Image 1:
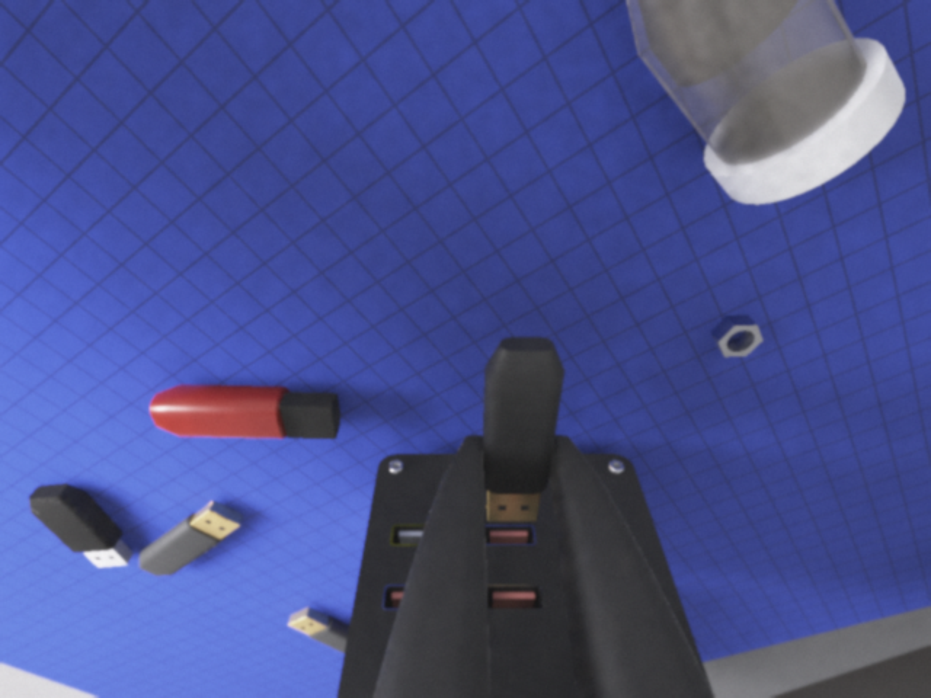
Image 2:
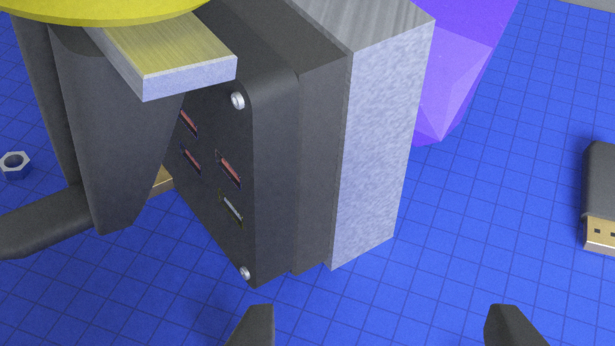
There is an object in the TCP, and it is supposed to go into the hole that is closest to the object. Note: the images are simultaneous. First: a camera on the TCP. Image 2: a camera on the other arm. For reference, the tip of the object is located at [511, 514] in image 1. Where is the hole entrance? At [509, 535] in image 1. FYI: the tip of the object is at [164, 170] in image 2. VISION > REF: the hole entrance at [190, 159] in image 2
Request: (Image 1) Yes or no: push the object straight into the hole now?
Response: Yes. It's lined up and straight, so push it straight in.
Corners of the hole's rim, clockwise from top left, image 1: [484, 526], [532, 526], [534, 544], [484, 544]
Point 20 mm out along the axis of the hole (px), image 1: [513, 484]
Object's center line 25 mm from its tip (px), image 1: [517, 443]
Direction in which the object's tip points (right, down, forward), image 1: [0.00, 0.81, 0.59]
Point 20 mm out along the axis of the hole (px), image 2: [129, 185]
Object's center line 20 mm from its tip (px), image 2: [101, 197]
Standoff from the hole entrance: 8.7 mm
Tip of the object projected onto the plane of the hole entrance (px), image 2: [190, 159]
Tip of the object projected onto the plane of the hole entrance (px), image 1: [509, 534]
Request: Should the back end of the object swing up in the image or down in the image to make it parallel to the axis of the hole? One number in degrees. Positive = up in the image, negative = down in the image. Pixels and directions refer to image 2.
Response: 0
